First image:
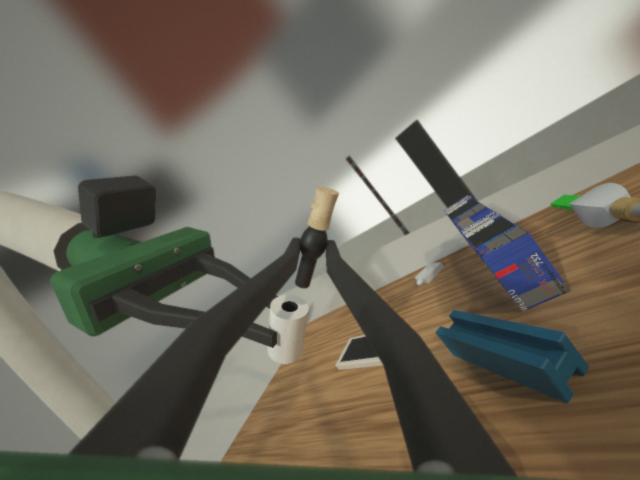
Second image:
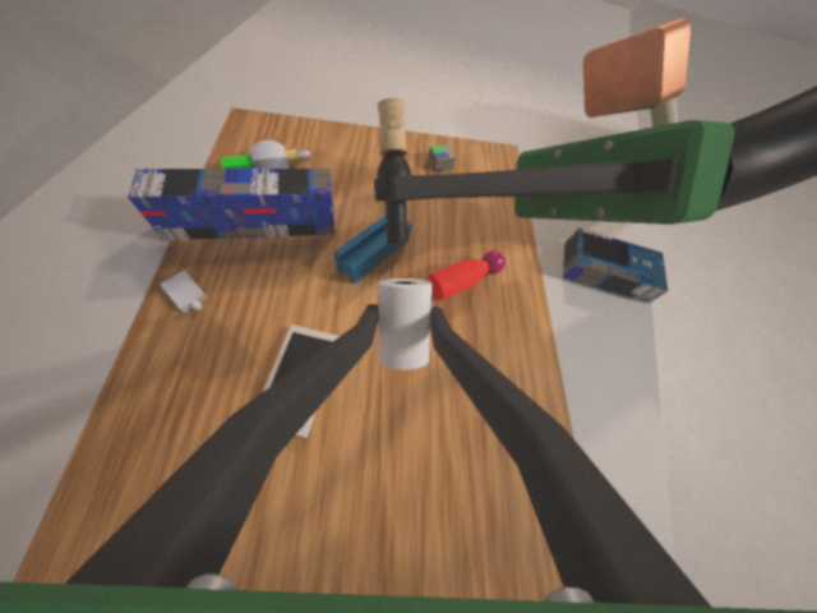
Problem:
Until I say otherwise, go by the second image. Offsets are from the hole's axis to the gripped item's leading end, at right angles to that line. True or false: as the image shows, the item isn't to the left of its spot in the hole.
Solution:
False
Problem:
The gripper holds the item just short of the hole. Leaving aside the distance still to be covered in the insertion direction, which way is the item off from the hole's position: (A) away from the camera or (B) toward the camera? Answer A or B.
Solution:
A
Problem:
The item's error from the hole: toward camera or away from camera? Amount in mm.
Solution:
Away from camera, 5.2 mm.
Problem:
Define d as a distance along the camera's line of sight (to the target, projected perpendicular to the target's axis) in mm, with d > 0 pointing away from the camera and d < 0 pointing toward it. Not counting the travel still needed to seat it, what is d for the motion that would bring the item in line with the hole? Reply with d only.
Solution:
-5.2
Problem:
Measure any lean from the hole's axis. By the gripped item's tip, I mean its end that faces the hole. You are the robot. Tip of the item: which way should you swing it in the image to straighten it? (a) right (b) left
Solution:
b
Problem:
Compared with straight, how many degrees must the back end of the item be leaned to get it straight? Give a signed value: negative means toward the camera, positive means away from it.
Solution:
-6°
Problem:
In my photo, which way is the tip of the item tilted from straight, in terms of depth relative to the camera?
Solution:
Toward the camera
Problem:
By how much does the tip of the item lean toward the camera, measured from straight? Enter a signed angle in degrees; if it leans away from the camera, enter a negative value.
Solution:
6°
